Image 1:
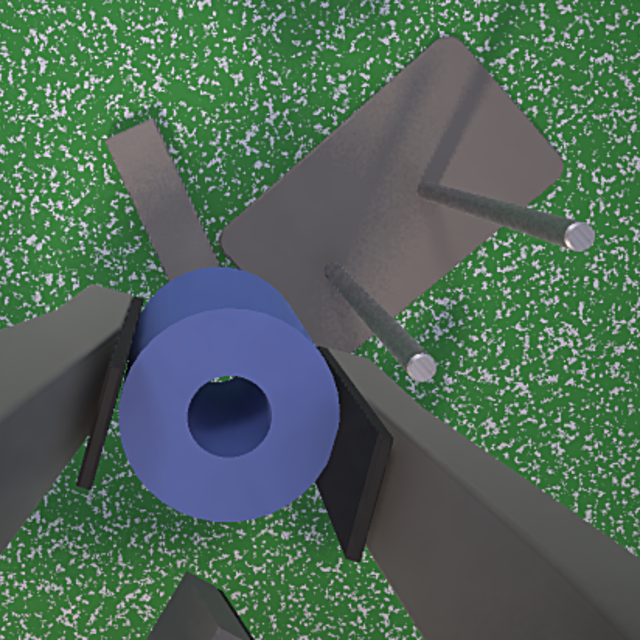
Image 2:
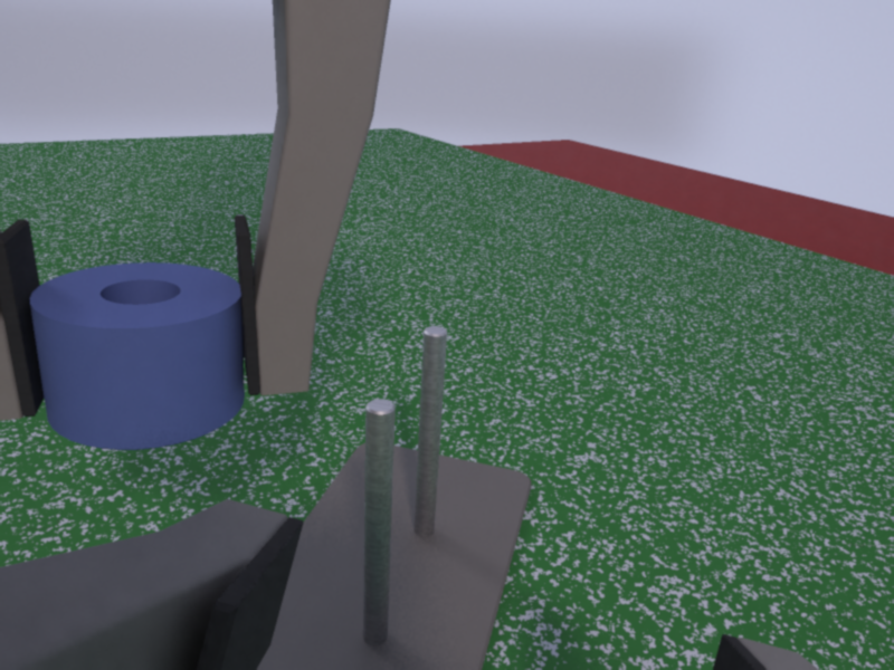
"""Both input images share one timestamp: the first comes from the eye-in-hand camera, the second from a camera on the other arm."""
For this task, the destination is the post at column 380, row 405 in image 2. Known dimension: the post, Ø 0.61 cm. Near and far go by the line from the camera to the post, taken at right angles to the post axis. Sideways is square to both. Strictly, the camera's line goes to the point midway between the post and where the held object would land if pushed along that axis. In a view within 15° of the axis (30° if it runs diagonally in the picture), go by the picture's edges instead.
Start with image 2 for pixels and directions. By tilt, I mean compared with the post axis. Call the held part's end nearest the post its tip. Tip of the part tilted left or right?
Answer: Left
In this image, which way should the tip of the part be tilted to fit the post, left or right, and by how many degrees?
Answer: Right, 2 degrees
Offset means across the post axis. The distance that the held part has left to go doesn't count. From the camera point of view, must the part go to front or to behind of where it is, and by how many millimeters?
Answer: To behind, 7 mm
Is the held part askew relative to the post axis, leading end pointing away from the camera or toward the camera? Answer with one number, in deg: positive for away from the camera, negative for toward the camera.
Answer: -1
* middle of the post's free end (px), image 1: (423, 369)
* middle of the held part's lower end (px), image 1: (217, 350)
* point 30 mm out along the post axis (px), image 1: (519, 474)
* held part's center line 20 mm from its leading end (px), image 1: (228, 411)
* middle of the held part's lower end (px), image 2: (150, 402)
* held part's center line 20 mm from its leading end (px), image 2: (141, 298)
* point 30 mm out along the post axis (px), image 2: (383, 269)
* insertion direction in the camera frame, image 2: [-0.06, 0.91, 0.41]
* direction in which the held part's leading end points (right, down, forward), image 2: [-0.09, 0.92, 0.38]
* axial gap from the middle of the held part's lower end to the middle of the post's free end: 8 mm
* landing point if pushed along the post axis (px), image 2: (155, 439)
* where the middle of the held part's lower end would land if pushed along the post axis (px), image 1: (215, 332)
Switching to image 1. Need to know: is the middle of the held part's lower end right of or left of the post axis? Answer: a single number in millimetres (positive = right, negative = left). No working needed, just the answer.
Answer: -34
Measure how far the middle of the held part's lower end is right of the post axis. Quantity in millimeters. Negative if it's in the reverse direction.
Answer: -34
